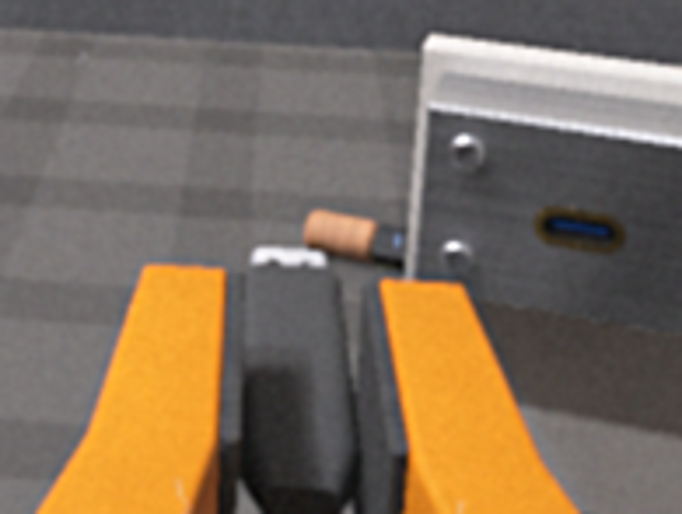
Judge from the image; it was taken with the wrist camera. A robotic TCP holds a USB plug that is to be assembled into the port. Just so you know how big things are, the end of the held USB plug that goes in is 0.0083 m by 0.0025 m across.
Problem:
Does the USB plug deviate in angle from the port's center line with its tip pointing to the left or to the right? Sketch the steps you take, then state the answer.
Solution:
Tip at (289, 259)
30 mm back along its center line: (295, 393)
If it were straight, that would be at (210, 395)
The difference has a component of 78.9 px to the right
At about 10.71 px/mm, that's 78.9 / 10.71 = 7.4 mm
Its tail end leans asin(7.4 / 30) = 14° that way, so its tip points to the left
Answer: left

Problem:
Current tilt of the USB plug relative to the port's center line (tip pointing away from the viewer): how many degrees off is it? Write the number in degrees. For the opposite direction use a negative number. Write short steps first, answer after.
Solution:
If it were straight, the USB plug would be seen about 30° from end-on
It's seen about 24° from end-on
Its tail end leans 30 - 24 = 6° toward the viewer, so its tip points away from the viewer
Answer: 6

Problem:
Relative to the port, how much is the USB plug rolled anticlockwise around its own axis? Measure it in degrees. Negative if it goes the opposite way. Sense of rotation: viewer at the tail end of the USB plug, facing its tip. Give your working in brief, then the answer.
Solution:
Across its tip, its midline runs from (253, 256) to (325, 261)
Matched to the port, that would run from (253, 256) to (325, 261)
So it's rolled about 0°
Answer: 0

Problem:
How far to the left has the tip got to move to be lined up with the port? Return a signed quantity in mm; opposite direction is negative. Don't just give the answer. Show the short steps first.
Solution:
Tip at (289, 259), port at (579, 230)
Gap along the axis ≈ 28.1 mm
Pushed straight in, it lands at (342, 165)
Its miss has a component of 244.1 px to the left
Scale that way ≈ 8.07 px/mm
Offset = 244.1 / 8.07 = 30.2 mm
Answer: -30.2

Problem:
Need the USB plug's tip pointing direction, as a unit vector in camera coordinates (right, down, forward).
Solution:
[0.07, -0.23, 0.97]
